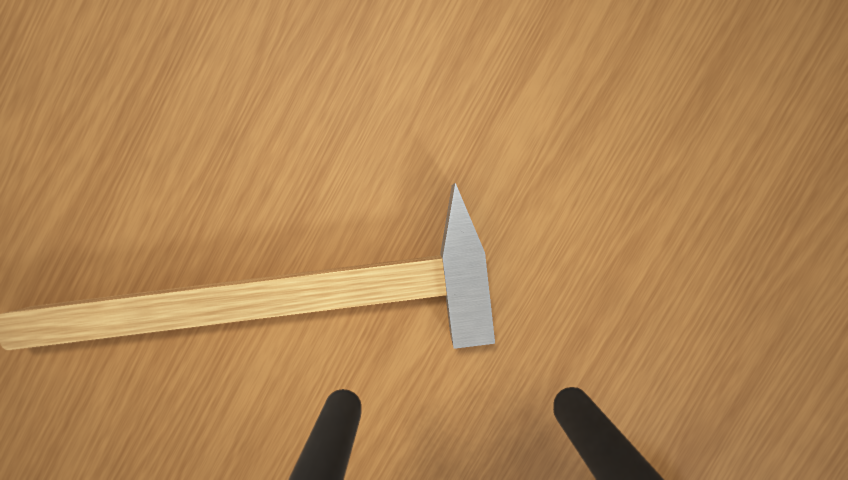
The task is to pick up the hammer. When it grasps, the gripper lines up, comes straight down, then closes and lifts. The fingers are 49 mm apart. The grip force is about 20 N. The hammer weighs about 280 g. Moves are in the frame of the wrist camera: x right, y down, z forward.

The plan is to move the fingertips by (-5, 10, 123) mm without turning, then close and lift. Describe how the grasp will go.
A finger hits the hammer on the way in.

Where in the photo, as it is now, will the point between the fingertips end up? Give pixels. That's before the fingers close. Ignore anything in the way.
(430, 334)

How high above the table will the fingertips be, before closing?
3 mm

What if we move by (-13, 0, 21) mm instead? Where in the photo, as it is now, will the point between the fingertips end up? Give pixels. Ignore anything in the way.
(411, 379)

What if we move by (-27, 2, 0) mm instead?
(352, 415)

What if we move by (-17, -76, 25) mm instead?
(397, 134)

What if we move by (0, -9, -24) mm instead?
(467, 412)
